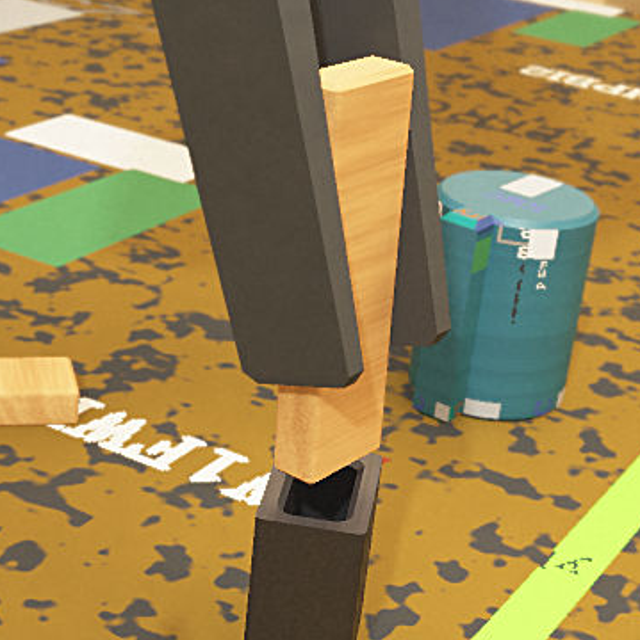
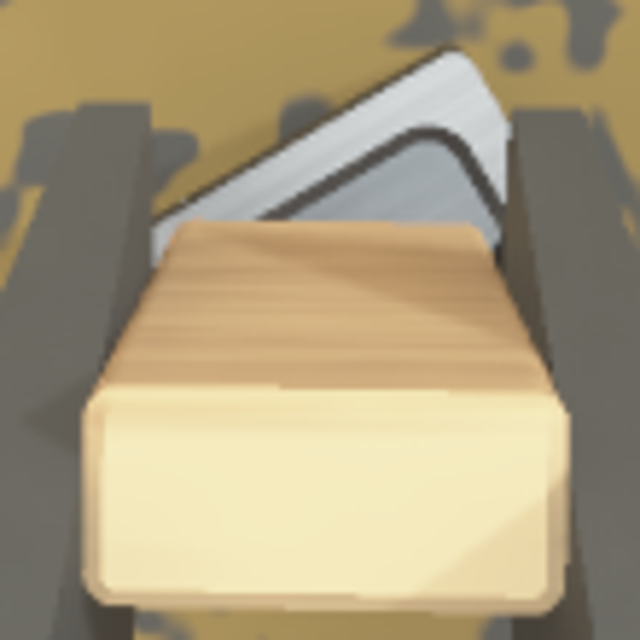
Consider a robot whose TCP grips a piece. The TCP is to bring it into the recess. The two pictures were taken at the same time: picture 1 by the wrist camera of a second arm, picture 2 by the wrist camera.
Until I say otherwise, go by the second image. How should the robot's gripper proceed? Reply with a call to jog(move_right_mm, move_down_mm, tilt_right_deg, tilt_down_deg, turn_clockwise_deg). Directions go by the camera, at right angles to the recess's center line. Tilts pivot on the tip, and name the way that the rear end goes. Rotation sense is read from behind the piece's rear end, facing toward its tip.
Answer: jog(0.5, 0.1, -2, -1, -32)
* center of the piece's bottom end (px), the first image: (327,459)
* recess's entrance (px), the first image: (321,484)
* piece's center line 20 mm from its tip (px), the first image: (338,314)
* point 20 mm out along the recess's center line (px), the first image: (338,341)
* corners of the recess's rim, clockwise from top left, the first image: (300,452), (359,461), (345,519), (281,509)
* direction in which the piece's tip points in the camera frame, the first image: [-0.05, 0.88, 0.47]
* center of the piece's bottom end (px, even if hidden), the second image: (327,291)
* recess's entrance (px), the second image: (339,286)
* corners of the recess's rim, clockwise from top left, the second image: (155,297), (439,130), (525,274), (241,440)
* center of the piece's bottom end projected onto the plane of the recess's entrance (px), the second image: (330,284)
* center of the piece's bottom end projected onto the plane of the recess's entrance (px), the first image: (324,483)
